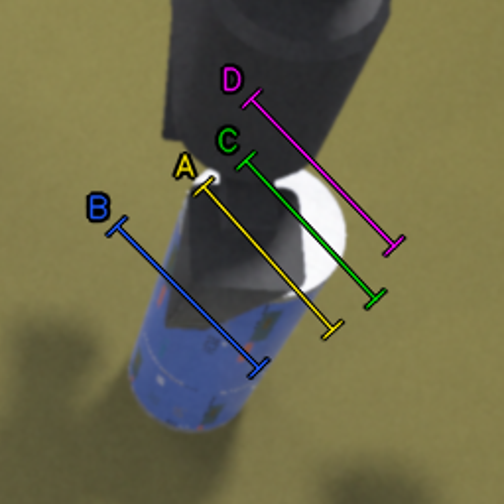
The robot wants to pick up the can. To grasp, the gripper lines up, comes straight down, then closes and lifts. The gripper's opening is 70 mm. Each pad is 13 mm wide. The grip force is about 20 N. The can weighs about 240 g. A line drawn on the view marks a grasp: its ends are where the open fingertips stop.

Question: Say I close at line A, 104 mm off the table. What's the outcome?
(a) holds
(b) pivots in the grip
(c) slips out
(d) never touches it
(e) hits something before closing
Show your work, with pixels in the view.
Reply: Open fingertips: (203, 186) and (332, 329)
Way in: clear.
The fingers overlap it by 30 mm from their tips.
Width at the pads: 52 mm
Once gripped, the pads press on it about 5° from head-on.
Weight: about 240 g
Center of mass: (219, 312), 10 mm horizontally from the middle of where it's gripped
The pads can hold that.
Answer: a
